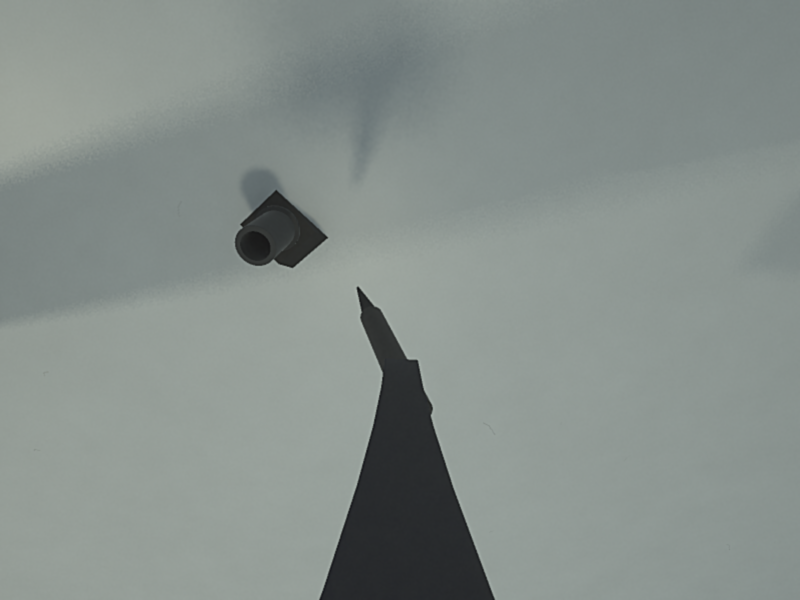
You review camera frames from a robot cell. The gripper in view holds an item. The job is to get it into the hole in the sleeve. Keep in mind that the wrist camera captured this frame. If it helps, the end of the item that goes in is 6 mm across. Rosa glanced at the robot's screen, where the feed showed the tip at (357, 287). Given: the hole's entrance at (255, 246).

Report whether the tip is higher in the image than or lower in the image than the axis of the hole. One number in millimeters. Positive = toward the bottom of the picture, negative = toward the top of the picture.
13.5
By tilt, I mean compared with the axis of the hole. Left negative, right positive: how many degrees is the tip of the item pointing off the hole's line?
-19°
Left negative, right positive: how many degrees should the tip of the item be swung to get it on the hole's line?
19°
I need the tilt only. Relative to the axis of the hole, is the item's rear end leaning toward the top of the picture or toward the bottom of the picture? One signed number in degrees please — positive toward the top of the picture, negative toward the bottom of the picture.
0
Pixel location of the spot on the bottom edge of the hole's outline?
(257, 260)
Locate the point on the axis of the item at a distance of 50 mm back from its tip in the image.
(387, 349)
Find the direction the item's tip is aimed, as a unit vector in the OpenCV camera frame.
[-0.26, -0.39, 0.88]
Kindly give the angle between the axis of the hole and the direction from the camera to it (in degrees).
28°
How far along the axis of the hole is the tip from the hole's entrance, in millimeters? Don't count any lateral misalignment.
9.5 mm
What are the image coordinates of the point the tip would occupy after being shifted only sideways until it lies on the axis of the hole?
(246, 253)
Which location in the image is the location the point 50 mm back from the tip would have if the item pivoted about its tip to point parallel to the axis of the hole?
(332, 352)
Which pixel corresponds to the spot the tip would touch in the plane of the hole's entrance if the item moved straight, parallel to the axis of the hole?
(361, 279)
